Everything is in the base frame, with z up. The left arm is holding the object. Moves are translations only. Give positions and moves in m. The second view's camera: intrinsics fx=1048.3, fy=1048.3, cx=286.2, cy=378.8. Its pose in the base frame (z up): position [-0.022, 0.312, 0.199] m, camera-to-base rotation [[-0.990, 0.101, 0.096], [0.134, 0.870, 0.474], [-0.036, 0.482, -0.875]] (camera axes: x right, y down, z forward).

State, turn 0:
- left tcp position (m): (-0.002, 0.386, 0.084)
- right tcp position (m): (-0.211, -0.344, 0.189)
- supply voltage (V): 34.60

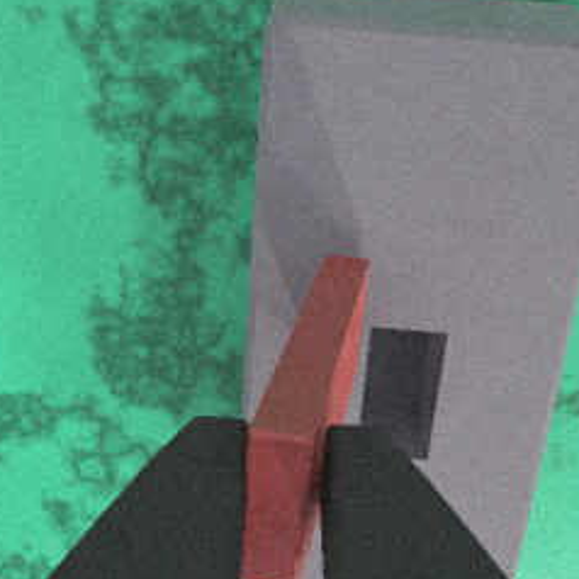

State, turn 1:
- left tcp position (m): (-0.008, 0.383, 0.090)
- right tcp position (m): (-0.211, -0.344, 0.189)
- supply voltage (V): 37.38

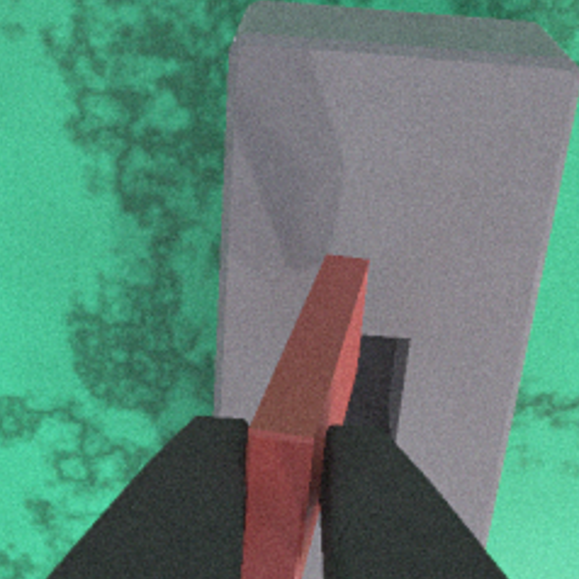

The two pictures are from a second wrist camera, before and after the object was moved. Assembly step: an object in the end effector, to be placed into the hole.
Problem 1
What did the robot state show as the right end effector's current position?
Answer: (-0.211, -0.344, 0.189)
